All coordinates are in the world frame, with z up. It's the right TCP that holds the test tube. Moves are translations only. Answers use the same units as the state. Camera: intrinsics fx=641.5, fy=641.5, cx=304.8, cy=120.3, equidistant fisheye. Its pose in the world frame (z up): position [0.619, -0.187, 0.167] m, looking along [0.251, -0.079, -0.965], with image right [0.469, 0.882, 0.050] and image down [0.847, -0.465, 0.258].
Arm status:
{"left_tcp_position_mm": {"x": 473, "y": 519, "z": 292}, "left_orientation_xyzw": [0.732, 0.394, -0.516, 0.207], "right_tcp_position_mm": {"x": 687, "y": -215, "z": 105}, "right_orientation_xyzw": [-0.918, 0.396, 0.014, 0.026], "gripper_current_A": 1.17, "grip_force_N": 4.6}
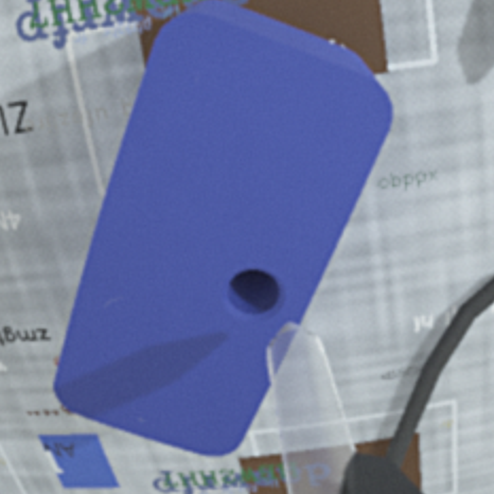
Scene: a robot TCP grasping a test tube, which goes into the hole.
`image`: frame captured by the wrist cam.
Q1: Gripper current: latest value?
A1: 1.17 A
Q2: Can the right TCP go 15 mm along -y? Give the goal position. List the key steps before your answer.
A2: Now at {"x": 687, "y": -215, "z": 105}
Move by {"x": 0, "y": -15, "z": 0}
x: 687 + 0 = 687
y: -215 - 15 = -230
z: 105 + 0 = 105
So: {"x": 687, "y": -230, "z": 105}
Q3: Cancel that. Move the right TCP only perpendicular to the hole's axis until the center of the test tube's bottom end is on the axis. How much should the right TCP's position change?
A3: {"x": -6, "y": -6, "z": 0}
